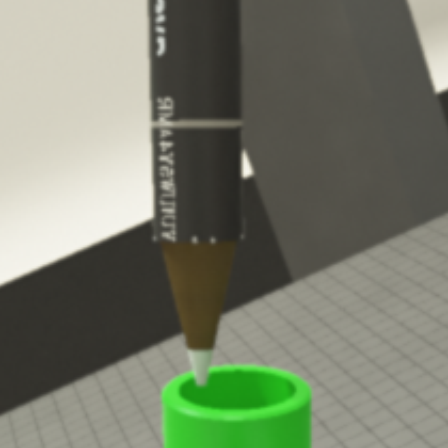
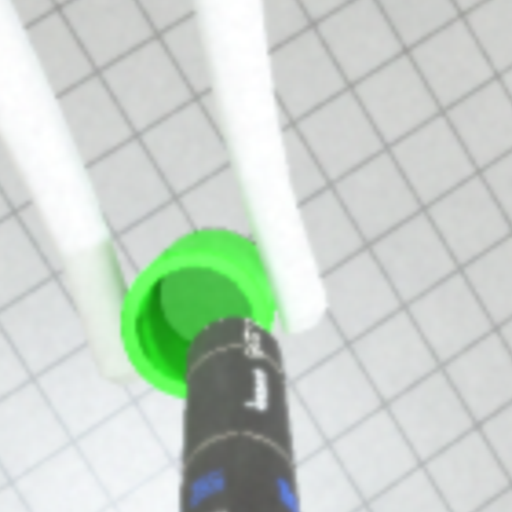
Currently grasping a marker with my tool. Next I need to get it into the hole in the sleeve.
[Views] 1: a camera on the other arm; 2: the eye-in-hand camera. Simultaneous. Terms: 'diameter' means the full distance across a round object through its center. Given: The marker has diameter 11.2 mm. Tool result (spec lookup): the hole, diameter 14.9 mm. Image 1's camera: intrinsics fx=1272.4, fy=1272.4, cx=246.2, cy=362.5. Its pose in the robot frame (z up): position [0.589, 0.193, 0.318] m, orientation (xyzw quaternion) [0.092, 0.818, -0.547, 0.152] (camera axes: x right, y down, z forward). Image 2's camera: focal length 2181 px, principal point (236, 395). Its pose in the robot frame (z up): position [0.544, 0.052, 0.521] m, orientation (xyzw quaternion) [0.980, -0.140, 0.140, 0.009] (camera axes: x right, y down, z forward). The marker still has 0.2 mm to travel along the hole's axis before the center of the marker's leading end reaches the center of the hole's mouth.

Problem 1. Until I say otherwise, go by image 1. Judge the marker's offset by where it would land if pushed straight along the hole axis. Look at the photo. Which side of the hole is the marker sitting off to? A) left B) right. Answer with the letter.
A
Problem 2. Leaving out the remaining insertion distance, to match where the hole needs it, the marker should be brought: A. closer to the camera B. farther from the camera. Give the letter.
A
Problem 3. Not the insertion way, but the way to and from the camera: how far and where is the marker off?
1.5 mm too far from the camera
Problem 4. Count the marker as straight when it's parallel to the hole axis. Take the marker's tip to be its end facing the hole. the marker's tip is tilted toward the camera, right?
yes
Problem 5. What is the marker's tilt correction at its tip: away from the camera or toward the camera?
The tip needs 9° away from the camera.
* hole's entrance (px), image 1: (237, 389)
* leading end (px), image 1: (201, 384)
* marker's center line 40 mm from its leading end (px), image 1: (195, 60)
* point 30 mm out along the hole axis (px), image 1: (233, 150)
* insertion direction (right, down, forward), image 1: [0.01, 0.94, 0.33]
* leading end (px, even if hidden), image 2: (233, 325)
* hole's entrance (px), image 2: (195, 325)
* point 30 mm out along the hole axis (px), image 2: (180, 352)
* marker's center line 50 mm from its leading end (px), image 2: (237, 442)
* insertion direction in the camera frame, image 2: [0.04, -0.13, 0.99]
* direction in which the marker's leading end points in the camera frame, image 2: [-0.01, -0.27, 0.96]
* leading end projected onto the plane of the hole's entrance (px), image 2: (233, 325)
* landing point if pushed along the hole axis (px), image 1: (201, 385)
